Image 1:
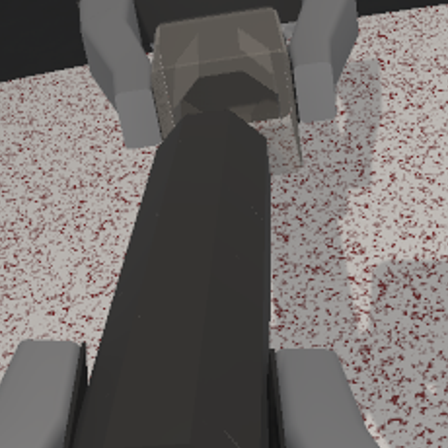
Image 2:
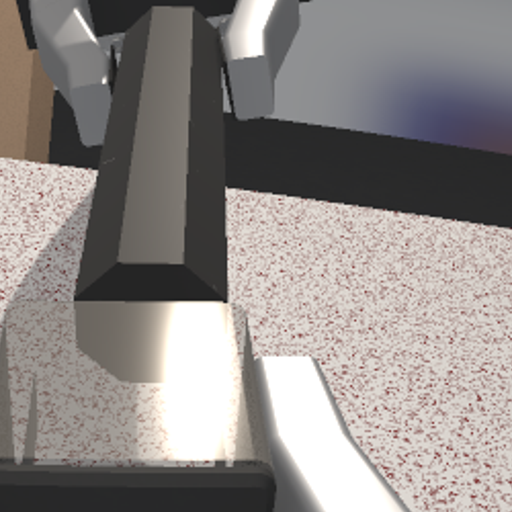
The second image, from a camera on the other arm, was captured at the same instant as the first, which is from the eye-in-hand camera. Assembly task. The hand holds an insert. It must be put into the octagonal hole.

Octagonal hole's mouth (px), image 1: [228, 122]
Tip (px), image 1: [214, 163]
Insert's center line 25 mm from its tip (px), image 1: [207, 212]
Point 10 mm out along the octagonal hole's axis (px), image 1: [230, 140]
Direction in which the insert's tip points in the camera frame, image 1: [0.04, -0.47, 0.88]
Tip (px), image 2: [150, 325]
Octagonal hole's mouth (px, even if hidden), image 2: [125, 397]
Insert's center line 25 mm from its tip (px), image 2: [157, 238]
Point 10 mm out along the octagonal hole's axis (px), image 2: [125, 357]
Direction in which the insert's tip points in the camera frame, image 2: [-0.04, 0.56, -0.83]
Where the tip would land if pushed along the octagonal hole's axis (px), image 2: [152, 400]
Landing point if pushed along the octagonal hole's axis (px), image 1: [212, 126]
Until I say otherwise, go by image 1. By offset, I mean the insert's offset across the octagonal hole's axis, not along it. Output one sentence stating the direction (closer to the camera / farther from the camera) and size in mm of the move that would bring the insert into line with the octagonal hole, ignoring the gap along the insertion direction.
Move it 0.9 mm closer to the camera.
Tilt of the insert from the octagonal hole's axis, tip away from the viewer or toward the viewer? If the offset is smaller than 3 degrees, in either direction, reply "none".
Away
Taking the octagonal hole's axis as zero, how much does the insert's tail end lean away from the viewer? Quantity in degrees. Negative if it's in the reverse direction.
-5
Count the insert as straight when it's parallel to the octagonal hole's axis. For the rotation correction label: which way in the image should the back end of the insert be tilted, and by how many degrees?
Right, 4°
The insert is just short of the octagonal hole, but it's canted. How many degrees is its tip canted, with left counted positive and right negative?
-4°
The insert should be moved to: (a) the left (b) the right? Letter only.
b
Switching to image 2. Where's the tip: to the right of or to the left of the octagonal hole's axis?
Right
